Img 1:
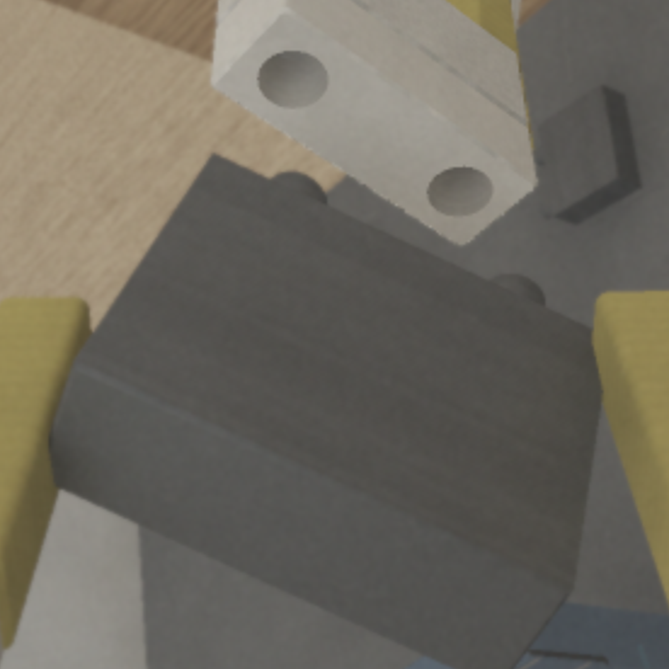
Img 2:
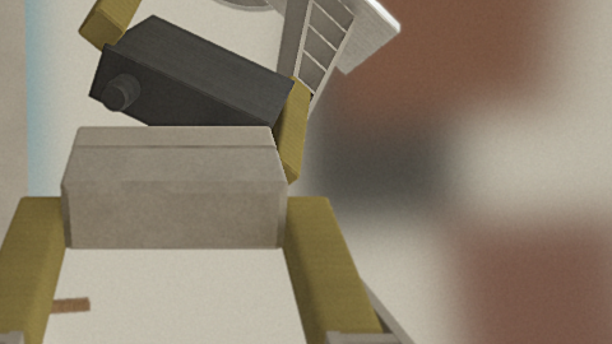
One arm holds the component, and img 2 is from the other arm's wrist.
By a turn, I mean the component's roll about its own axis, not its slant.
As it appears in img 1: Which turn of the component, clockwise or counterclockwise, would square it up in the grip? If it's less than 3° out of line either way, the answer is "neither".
counterclockwise

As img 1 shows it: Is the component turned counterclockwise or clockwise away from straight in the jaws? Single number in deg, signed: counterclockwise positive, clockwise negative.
-21
